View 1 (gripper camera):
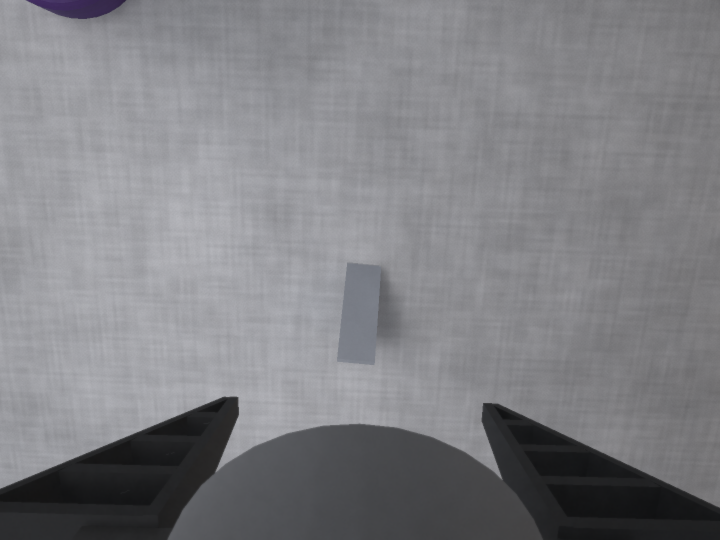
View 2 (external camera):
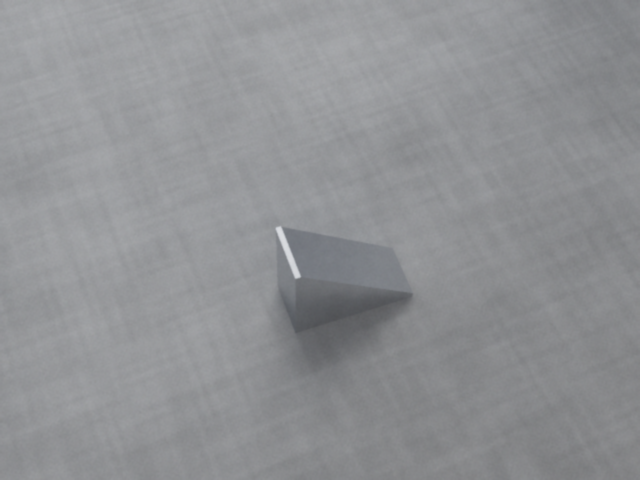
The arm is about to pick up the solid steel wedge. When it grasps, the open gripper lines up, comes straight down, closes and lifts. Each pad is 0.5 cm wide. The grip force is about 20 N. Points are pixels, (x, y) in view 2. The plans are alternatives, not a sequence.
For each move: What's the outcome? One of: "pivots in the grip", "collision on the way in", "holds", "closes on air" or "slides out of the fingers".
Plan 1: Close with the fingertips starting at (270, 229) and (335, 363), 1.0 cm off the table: holds
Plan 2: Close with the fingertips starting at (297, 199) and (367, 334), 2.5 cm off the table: holds
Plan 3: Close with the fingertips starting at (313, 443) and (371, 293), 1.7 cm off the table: collision on the way in
